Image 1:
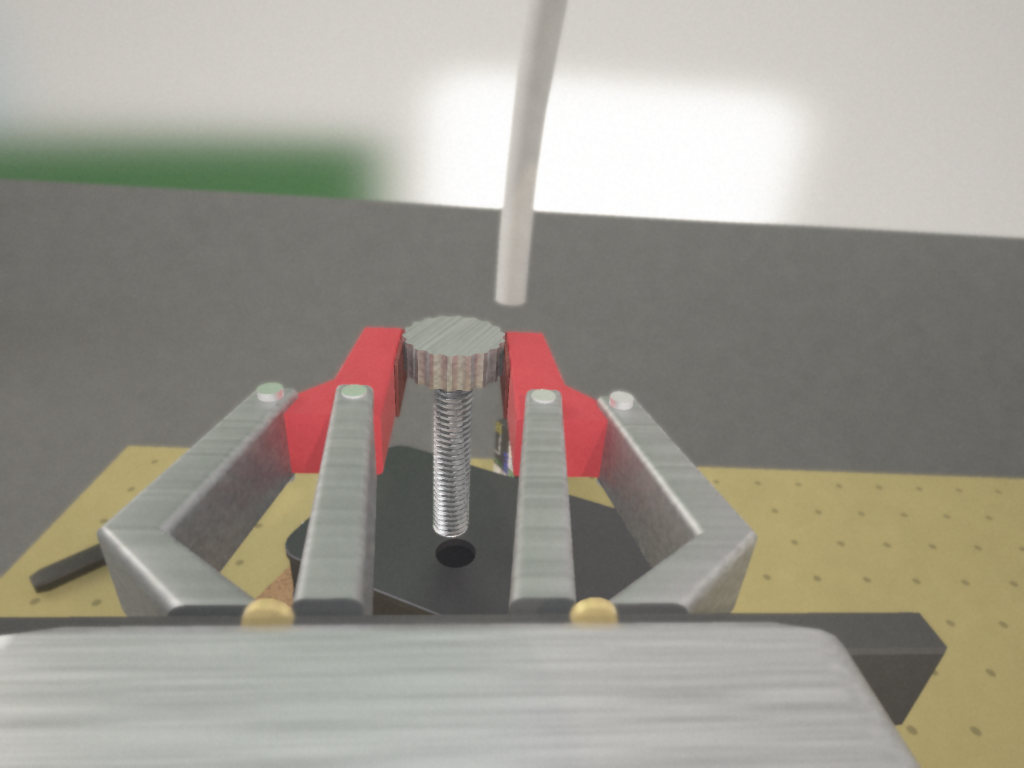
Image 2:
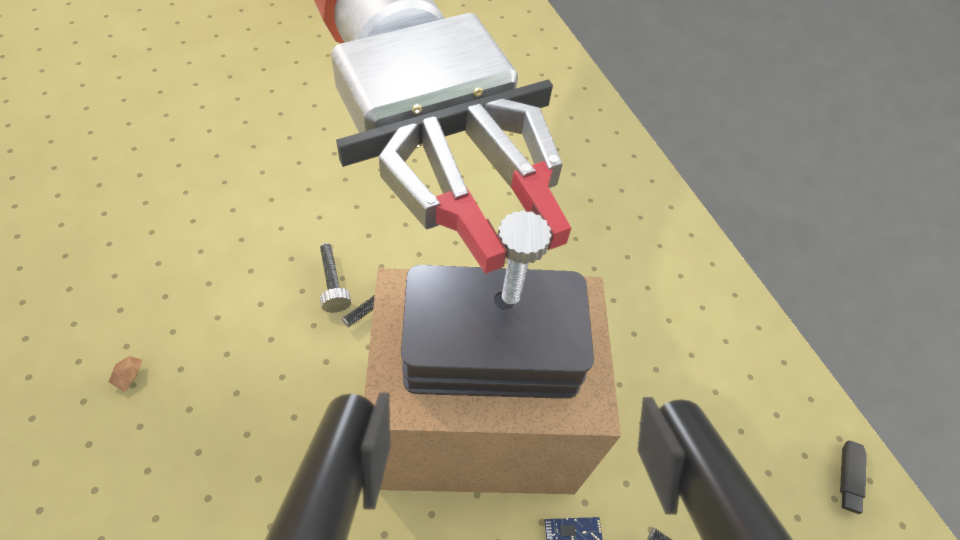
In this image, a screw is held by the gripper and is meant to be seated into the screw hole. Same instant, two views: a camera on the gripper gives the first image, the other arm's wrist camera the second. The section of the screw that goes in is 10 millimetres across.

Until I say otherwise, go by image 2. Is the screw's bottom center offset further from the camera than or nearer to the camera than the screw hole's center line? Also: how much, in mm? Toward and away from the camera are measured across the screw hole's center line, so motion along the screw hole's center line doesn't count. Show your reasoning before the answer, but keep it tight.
Image 2: bottom at (510, 296), screw hole at (504, 300)
Image 1: bottom at (450, 526), screw hole at (455, 552)
Let g be the gap along the axis, d the offset away from image 2's camera, and s the offset to the right in image 2
s ≈ 3.0 mm
In image 2 it looks 2.5 mm out along the axis: 0.51 g + 0.86 d - 0.01 s = 2.5
In image 1 it looks 7.1 mm out along the axis: 0.72 g - 0.55 d + 0.42 s = 7.1
Solving: g = 7.1 mm, d = -1.3 mm
Final answer: 1.3 mm nearer

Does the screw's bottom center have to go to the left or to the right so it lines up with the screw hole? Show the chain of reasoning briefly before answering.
Bottom at (510, 296), screw hole at (504, 300)
Gap along the axis ≈ 7.2 mm
Pushed straight in, it lands at (509, 303)
Its miss has a component of 5.5 px to the right
Scale that way ≈ 1.86 px/mm
Offset = 5.5 / 1.86 = 3.0 mm
Final answer: left
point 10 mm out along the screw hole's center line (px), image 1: (456, 525)
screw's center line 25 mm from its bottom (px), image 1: (452, 452)
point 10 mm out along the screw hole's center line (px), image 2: (506, 290)
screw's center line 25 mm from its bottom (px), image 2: (516, 271)
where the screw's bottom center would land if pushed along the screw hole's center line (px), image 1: (450, 545)

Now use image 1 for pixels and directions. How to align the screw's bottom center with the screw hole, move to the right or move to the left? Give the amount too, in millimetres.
1.6 mm right

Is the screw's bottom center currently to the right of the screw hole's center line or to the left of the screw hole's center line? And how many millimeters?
1.6 mm left
